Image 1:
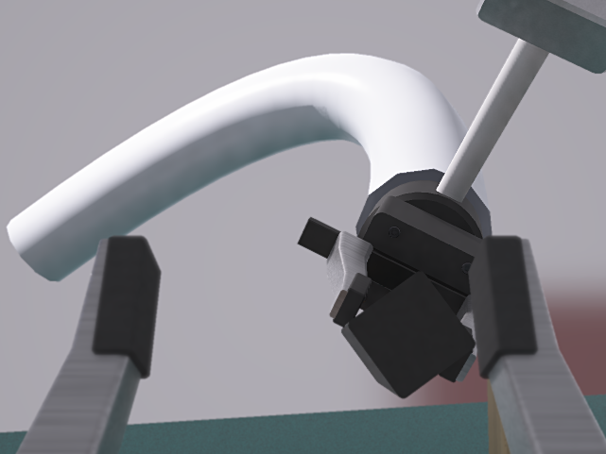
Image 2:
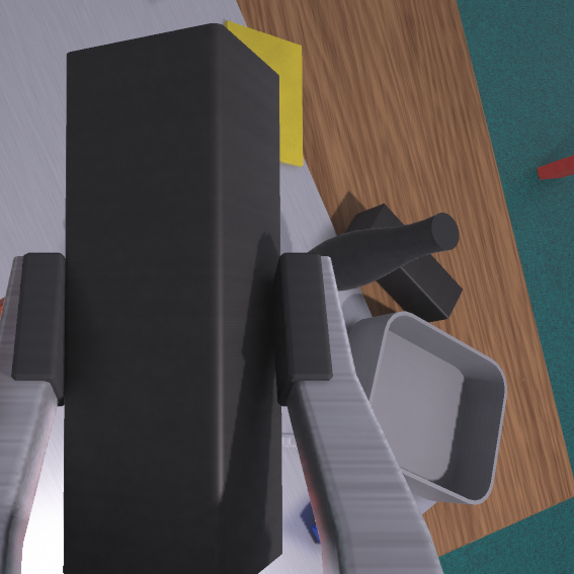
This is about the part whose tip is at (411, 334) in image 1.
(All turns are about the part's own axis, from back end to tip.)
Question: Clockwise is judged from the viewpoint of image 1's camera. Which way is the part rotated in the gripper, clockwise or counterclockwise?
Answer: clockwise
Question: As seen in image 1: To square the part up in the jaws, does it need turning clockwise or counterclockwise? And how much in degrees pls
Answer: 27° counterclockwise
